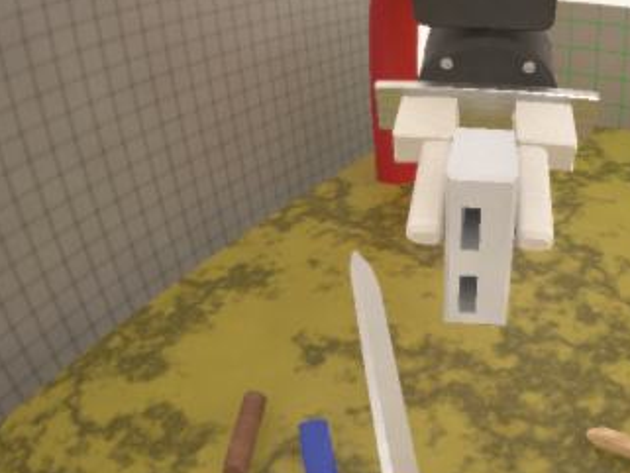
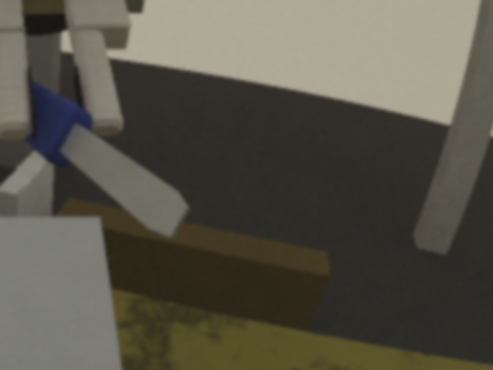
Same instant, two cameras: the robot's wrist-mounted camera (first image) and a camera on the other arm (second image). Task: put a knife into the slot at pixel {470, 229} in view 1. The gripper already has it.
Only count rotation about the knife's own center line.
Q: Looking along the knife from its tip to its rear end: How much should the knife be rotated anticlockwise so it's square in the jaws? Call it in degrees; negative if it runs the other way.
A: 31

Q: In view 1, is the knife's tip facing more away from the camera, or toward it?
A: away

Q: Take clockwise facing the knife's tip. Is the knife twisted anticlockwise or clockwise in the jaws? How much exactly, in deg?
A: clockwise, 31°
